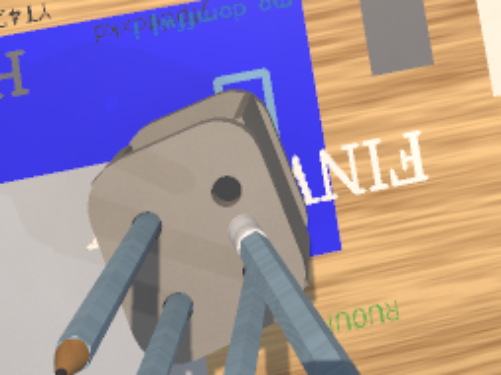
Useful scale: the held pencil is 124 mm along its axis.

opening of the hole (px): (226, 191)
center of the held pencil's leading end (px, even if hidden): (241, 228)
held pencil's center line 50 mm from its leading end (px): (299, 319)
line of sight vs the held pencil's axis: 24°
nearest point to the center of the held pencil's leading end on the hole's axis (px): (218, 215)
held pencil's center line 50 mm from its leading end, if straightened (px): (218, 317)
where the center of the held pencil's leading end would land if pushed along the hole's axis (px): (248, 203)

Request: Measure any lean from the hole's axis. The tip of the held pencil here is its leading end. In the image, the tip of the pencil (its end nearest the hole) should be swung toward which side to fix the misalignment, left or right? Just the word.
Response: right

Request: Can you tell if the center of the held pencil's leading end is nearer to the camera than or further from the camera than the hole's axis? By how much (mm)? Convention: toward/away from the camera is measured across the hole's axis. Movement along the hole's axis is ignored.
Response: further, 1.5 mm

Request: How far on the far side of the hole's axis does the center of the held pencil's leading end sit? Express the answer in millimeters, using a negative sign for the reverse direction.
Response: 1.5
